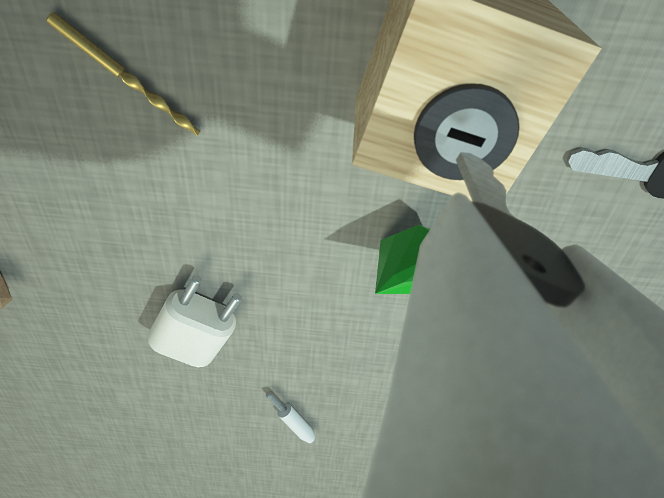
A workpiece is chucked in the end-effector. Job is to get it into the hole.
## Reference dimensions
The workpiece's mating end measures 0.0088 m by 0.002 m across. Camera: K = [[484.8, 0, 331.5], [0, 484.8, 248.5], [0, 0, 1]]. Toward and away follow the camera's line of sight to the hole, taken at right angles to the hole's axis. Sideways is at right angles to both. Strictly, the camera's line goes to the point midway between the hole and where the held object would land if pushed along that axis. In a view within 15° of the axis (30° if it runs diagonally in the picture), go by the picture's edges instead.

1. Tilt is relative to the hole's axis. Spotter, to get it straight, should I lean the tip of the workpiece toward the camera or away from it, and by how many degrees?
Toward the camera, 8°

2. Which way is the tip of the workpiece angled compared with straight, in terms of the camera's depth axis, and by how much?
Away from the camera, 8°

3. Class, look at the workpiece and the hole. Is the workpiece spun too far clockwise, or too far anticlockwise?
clockwise

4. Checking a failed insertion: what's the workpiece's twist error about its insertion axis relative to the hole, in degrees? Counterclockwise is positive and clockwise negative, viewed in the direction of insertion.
-7°
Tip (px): [472, 159]
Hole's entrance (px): [466, 137]
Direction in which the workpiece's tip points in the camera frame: [0.07, -0.52, 0.85]
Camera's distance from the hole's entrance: 12.5 cm
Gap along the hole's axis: 10.3 mm
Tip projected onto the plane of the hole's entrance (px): [466, 138]
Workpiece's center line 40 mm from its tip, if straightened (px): [511, 281]
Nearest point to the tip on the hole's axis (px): [473, 158]
